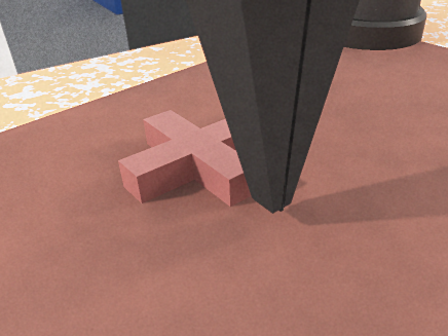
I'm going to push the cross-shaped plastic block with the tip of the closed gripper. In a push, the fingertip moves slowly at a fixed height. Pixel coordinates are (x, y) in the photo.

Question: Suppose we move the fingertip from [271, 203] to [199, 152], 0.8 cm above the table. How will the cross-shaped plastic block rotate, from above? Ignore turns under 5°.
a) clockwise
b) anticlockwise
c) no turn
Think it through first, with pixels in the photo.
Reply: In the photo, it goes mostly left.
The center of mass is at [197, 153].
The push's line passes through the center of mass.
Pushing left, through the center of mass, slides it with almost no turn.
Answer: c
